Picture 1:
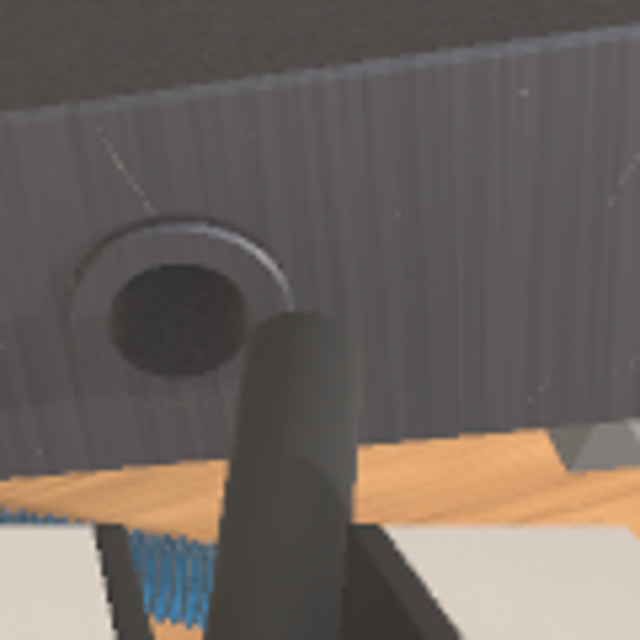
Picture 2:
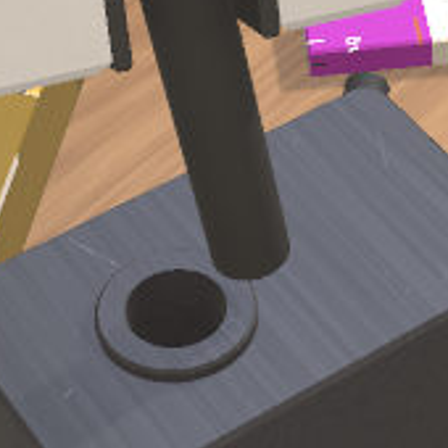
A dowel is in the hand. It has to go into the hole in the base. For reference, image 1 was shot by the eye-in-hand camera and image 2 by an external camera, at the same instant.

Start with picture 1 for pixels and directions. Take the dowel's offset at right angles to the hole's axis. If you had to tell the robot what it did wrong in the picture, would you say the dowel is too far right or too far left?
I'd say it's too far right.

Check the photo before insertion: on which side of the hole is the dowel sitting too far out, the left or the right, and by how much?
The right, 9 mm

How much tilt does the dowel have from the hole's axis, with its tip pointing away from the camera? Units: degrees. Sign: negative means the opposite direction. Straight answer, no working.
4

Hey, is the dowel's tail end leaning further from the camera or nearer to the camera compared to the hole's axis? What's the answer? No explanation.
nearer

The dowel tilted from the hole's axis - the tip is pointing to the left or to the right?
right

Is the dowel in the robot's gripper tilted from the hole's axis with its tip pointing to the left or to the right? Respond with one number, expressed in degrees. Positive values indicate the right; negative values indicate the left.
6
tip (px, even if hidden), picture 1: [301, 355]
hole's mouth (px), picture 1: [178, 322]
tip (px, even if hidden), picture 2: [251, 253]
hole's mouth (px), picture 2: [176, 307]
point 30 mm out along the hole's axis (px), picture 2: [156, 110]
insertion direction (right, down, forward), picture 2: [0.01, 0.73, 0.69]
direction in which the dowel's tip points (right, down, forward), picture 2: [0.14, 0.72, 0.68]
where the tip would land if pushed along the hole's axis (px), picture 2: [253, 278]
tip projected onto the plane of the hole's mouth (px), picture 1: [297, 323]
